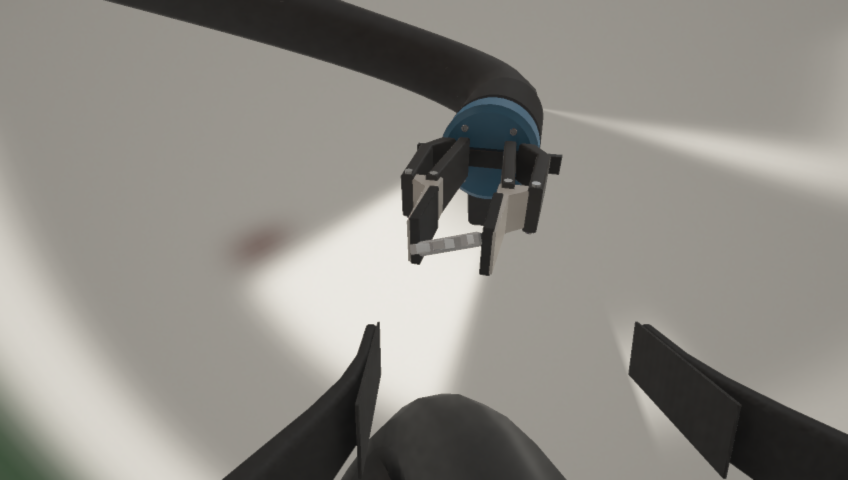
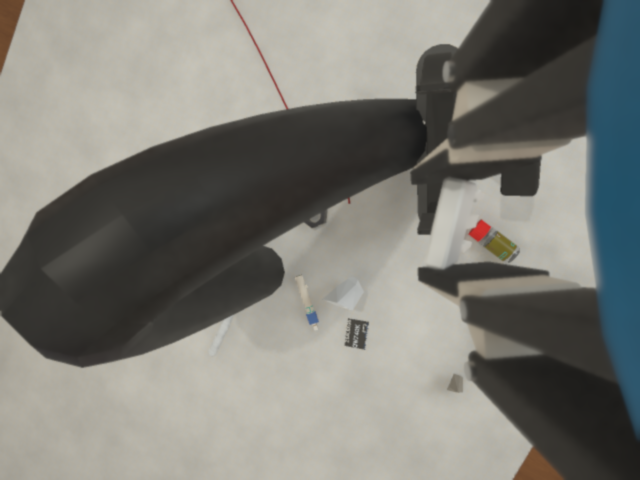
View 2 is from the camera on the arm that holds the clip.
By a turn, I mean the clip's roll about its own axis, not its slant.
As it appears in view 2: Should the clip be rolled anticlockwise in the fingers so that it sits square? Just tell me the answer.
Yes

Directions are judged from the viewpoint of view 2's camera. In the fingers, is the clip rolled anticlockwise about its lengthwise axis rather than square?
No

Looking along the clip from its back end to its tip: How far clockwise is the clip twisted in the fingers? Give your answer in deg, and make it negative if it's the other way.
18
